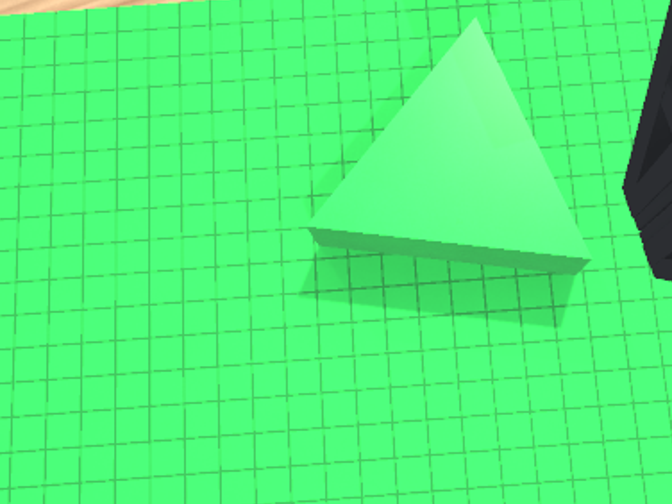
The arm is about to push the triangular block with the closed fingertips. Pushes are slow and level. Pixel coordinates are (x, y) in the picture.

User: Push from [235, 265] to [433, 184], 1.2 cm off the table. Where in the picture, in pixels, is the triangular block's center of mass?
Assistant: [456, 177]

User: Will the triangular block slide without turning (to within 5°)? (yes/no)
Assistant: yes
